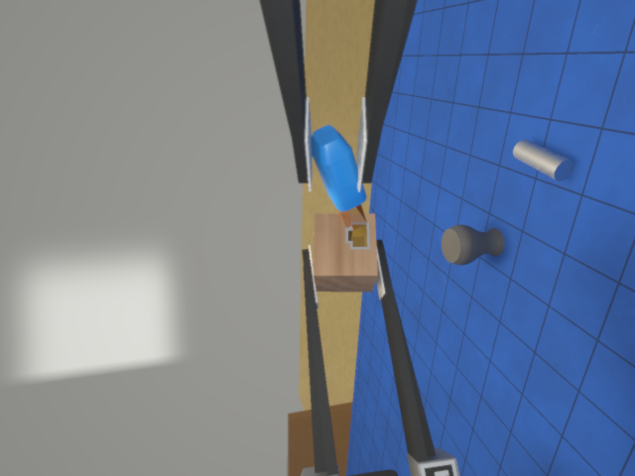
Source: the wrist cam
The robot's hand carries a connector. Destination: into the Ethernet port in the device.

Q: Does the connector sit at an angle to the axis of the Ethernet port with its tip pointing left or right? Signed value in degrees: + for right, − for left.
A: 19

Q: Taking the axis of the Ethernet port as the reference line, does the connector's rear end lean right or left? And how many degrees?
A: Left, 19°

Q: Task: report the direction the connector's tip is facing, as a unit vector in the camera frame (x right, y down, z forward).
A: [0.29, 0.62, 0.73]

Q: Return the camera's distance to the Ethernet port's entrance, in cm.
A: 20.3 cm

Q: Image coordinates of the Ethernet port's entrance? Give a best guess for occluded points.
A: x=359, y=235

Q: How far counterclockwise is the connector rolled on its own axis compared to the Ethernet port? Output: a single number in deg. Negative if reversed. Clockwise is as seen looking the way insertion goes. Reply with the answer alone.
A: 25

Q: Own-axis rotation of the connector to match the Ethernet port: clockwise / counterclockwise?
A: Clockwise

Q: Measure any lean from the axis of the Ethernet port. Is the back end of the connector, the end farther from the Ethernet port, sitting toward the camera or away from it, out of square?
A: Away from it

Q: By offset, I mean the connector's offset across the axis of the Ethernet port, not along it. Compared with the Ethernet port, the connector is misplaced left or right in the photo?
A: Left

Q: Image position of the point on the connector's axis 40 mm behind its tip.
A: x=330, y=148

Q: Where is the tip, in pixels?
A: x=355, y=219

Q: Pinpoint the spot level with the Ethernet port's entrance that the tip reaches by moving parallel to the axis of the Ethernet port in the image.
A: x=352, y=238

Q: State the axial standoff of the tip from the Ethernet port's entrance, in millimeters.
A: 21 mm

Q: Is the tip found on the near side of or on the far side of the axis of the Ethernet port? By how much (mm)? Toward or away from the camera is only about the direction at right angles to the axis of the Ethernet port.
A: Near side, 2 mm

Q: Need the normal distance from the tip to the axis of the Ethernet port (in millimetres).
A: 4 mm
